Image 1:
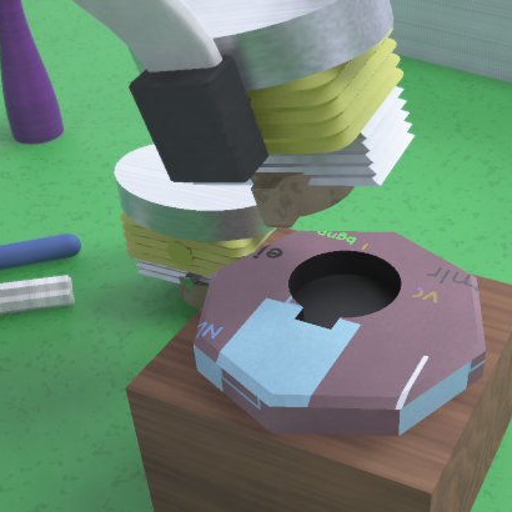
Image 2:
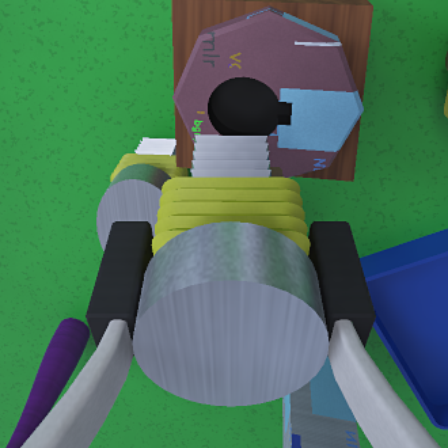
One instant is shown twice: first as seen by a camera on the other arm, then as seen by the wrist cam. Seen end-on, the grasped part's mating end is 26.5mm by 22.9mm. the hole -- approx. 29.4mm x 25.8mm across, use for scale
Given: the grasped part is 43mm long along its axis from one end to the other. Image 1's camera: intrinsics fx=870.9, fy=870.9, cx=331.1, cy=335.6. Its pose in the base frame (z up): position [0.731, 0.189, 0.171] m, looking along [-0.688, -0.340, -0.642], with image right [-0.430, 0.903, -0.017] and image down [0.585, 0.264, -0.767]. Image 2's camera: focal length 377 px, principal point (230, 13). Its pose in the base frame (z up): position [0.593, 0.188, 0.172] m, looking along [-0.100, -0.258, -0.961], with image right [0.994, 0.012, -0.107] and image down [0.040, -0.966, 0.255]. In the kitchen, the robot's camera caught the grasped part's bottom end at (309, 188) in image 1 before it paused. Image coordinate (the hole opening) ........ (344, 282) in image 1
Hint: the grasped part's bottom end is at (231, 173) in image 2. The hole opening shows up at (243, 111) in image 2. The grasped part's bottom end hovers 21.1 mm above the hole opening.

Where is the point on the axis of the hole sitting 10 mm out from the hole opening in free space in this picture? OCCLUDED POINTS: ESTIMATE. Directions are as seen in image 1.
(344, 245)

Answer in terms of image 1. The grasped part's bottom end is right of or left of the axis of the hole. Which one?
Left

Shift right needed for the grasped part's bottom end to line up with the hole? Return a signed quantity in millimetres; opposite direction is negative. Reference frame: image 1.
7.3

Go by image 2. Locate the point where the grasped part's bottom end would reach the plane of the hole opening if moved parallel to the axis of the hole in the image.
(237, 133)

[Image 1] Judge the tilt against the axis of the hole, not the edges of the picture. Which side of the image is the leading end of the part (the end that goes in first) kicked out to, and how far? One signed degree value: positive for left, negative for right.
-15°

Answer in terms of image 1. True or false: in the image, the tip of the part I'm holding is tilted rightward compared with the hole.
True

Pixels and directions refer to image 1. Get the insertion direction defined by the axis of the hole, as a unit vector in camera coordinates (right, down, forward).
[0.02, 0.77, 0.64]

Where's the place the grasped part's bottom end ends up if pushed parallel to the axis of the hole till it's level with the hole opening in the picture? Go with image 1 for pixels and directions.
(312, 268)

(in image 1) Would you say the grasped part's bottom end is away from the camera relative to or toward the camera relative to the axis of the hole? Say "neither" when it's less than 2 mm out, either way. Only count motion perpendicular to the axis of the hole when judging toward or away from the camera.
Away

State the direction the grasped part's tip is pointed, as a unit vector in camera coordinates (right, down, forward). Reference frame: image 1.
[0.27, 0.74, 0.61]

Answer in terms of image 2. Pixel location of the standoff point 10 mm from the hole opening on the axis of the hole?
(241, 126)
